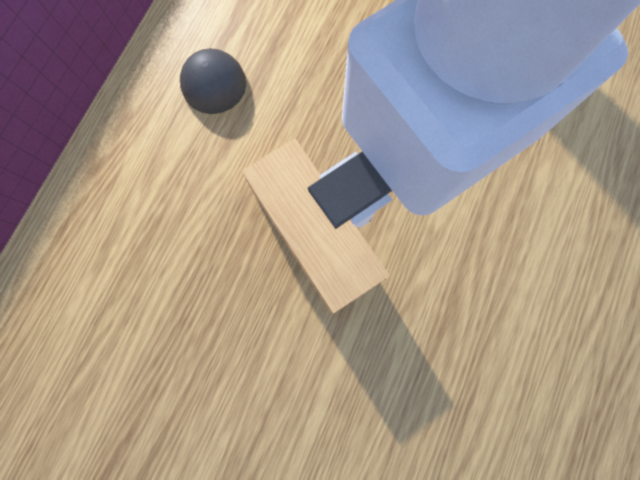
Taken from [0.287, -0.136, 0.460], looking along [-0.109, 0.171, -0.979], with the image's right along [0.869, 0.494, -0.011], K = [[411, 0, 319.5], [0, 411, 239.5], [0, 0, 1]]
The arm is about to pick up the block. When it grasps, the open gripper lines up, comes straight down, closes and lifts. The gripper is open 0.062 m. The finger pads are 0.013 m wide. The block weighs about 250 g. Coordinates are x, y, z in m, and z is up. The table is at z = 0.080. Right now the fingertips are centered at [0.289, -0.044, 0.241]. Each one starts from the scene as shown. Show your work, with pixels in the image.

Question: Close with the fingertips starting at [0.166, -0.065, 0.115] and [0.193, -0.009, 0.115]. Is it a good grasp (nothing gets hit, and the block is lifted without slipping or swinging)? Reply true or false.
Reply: Open fingertips: [245, 184] and [303, 147]
Their height above the table: 0.035 m
Way in: clear.
The fingers overlap it by 0.021 m from their tips.
Width at the pads: 0.053 m
Once gripped, the pads press on it head-on.
Weight: about 250 g
Center of mass: [314, 229], 0.068 m horizontally from the middle of where it's gripped
The pads can hold that.
Answer: true

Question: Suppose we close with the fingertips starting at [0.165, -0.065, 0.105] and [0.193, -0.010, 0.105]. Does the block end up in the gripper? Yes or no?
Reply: Open fingertips: [245, 187] and [302, 151]
Their height above the table: 0.025 m
Way in: clear.
The fingers overlap it by 0.031 m from their tips.
Width at the pads: 0.052 m
Once gripped, the pads press on it head-on.
Weight: about 250 g
Center of mass: [314, 229], 0.068 m horizontally from the middle of where it's gripped
The pads can hold that.
Answer: Yes

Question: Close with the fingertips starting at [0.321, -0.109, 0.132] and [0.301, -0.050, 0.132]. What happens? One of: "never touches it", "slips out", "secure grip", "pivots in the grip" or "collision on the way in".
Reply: Open fingertips: [379, 316] and [390, 239]
Their height above the table: 0.052 m
Way in: clear.
The fingers overlap it by 0.004 m from their tips.
They meet a corner or a slope.
That's too steep for friction to hold.
Answer: slips out

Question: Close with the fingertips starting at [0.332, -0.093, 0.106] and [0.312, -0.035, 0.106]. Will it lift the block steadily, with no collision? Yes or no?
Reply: Open fingertips: [395, 307] and [405, 236]
Their height above the table: 0.026 m
Way in: clear.
Between the pads: nothing. They close 0.006 m to the side of it.
Answer: No

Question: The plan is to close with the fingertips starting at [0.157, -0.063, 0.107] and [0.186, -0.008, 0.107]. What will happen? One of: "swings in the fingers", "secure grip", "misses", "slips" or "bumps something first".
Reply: Open fingertips: [239, 181] and [296, 145]
Their height above the table: 0.027 m
Way in: clear.
The fingers overlap it by 0.029 m from their tips.
Width at the pads: 0.052 m
Once gripped, the pads press on it head-on.
Weight: about 250 g
Center of mass: [314, 229], 0.070 m horizontally from the middle of where it's gripped
The pads can hold that.
Answer: secure grip

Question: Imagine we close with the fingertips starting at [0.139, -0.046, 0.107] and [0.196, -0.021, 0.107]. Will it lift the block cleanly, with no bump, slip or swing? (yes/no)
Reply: Open fingertips: [232, 156] and [299, 162]
Their height above the table: 0.027 m
Way in: a finger hits the block at [298, 143].
Answer: no
